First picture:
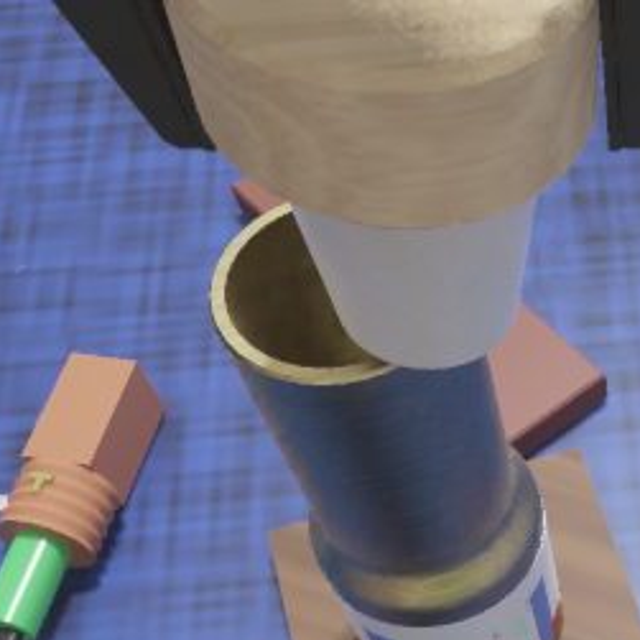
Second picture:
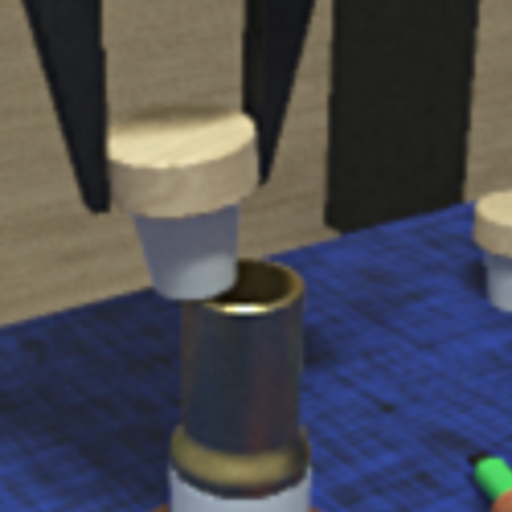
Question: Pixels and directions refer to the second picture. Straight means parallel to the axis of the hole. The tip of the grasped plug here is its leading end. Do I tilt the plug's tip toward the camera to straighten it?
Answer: Yes.

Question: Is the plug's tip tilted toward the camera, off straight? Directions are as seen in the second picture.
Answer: No.

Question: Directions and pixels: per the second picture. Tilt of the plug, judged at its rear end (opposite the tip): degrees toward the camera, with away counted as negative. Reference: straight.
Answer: 3°

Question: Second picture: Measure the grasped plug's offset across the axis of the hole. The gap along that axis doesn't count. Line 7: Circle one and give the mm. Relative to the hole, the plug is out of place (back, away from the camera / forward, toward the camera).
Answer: Forward, toward the camera, 1.1 mm

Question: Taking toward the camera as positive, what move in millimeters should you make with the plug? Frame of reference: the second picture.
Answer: -1.1 mm

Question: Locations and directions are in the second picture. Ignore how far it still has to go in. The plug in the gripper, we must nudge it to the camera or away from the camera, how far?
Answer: Away from the camera, 1.1 mm.

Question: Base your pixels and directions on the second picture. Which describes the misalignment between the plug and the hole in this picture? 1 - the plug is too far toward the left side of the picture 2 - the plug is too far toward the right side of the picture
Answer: 1

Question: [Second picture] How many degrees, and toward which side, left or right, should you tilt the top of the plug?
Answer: 6 degrees, right

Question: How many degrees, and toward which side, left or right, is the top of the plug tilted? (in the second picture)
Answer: 6 degrees, left
